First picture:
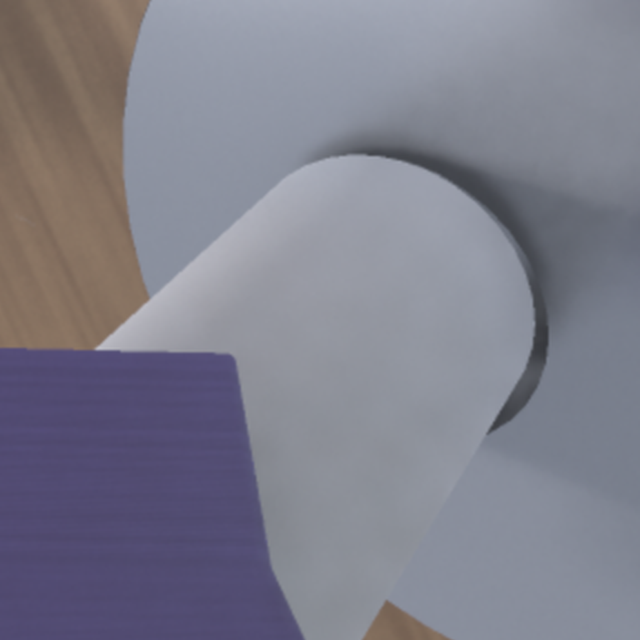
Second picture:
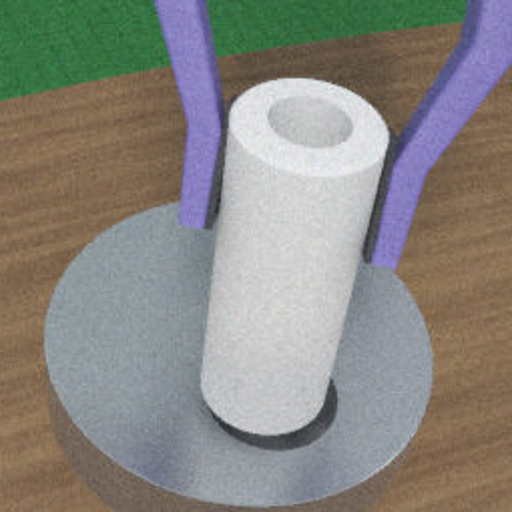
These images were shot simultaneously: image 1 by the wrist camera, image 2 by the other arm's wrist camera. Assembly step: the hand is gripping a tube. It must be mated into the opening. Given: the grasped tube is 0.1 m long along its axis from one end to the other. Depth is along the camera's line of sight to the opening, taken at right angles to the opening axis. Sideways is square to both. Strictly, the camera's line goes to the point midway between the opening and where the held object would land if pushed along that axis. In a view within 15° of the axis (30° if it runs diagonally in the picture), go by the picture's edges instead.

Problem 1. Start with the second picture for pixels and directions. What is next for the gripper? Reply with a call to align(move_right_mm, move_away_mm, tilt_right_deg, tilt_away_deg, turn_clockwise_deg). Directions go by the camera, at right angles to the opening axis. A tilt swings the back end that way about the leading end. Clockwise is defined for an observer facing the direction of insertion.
align(3.1, -0.1, 2, -3, 0)
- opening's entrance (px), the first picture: x=389, y=303
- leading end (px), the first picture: x=381, y=296
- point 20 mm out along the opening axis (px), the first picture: x=318, y=380
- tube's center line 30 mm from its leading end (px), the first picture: x=279, y=419
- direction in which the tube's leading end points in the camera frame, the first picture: [0.53, -0.35, 0.77]
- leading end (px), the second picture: x=263, y=384
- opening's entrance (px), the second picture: x=271, y=393
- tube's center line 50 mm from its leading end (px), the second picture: x=284, y=267
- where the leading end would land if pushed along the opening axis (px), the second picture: x=261, y=391
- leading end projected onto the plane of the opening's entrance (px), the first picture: x=393, y=283
